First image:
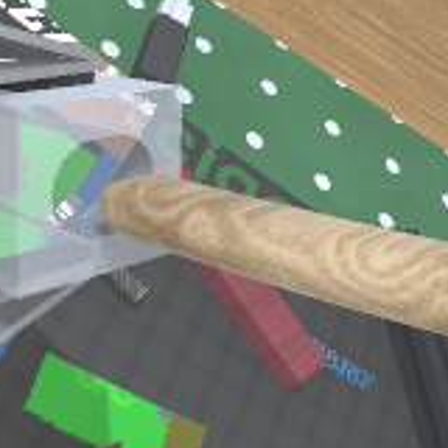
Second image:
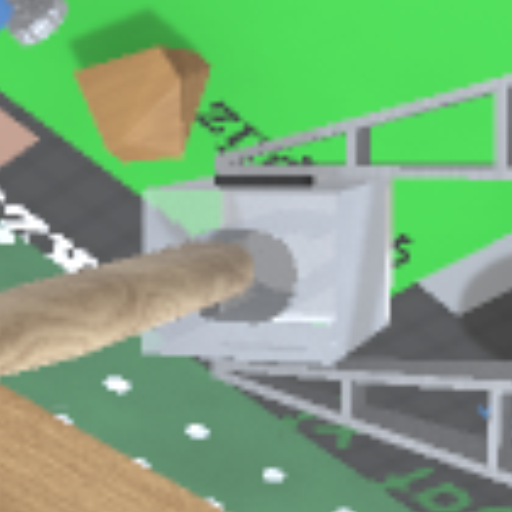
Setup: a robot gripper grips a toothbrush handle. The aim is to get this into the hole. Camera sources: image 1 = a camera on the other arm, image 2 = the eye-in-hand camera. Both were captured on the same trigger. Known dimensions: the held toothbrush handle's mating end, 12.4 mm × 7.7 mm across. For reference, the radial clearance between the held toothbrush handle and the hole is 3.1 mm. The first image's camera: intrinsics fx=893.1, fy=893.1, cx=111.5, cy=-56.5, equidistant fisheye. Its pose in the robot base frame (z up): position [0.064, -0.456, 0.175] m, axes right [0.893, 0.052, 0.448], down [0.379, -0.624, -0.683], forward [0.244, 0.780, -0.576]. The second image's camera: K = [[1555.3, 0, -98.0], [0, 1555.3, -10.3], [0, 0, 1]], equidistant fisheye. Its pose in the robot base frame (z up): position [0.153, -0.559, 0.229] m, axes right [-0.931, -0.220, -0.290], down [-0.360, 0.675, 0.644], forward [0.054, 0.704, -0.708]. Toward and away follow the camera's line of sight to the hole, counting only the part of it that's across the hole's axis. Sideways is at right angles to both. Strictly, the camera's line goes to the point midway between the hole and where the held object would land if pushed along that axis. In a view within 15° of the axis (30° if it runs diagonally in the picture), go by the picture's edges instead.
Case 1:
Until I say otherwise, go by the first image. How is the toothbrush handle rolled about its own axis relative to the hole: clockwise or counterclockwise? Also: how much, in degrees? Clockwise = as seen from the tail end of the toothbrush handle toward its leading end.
2.2° clockwise
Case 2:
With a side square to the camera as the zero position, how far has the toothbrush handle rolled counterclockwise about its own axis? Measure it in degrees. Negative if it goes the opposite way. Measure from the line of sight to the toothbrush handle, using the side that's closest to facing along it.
+20.4
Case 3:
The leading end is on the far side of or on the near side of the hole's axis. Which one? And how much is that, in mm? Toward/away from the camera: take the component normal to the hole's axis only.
2.4 mm to the far side
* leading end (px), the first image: (120, 197)
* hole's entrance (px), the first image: (105, 187)
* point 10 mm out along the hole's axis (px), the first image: (158, 202)
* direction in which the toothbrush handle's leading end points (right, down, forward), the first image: [-0.68, -0.02, 0.73]
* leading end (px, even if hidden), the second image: (222, 265)
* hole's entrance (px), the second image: (236, 276)
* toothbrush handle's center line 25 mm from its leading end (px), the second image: (164, 284)
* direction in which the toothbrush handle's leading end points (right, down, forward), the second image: [0.49, 0.06, 0.87]
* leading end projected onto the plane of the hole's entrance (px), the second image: (224, 265)
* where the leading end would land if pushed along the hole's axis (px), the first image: (115, 196)
